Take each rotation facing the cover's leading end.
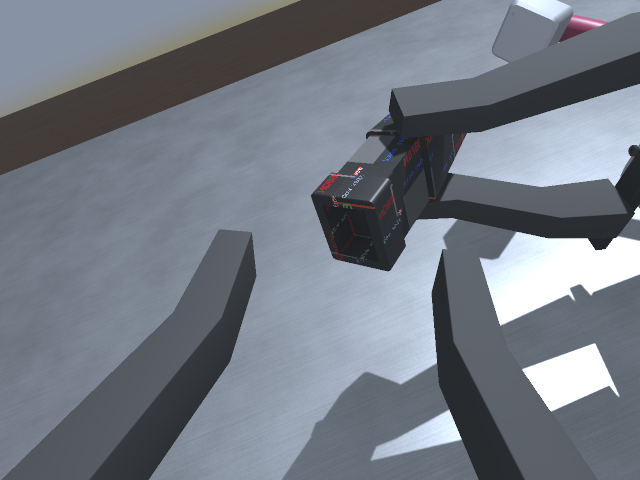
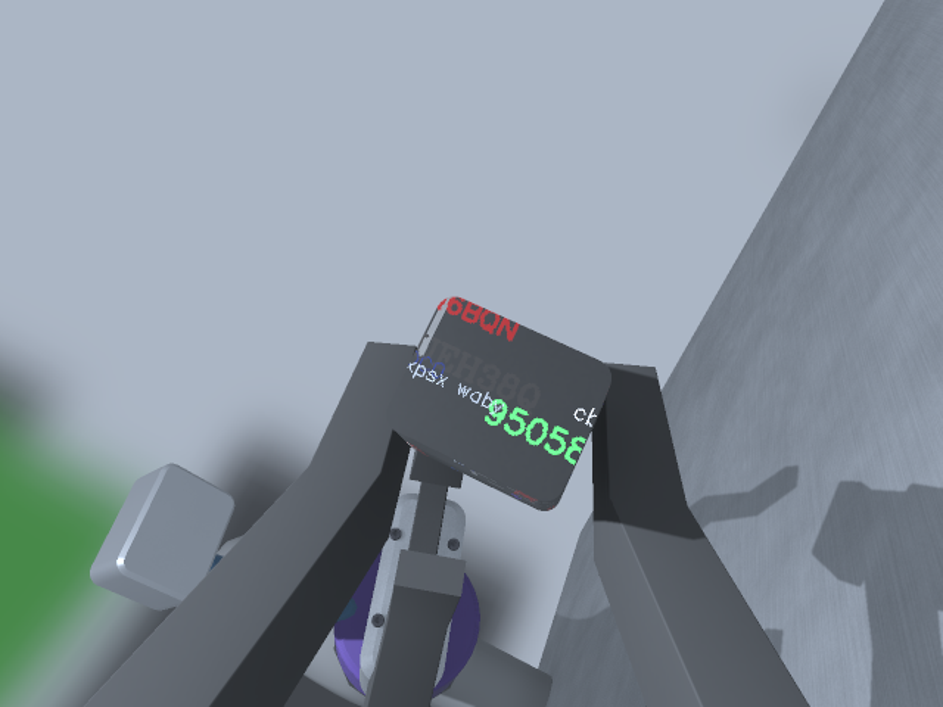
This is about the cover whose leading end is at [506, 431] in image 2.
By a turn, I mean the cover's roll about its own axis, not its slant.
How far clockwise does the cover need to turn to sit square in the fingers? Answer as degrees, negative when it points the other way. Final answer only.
20
